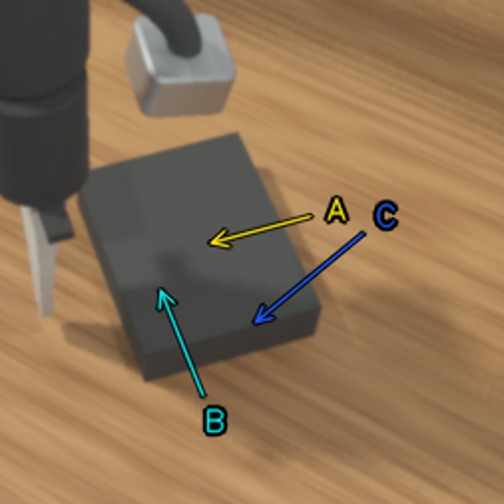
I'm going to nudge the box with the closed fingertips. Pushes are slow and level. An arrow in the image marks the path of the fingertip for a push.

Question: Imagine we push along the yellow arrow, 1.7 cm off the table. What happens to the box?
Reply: It slides along with almost no turn.
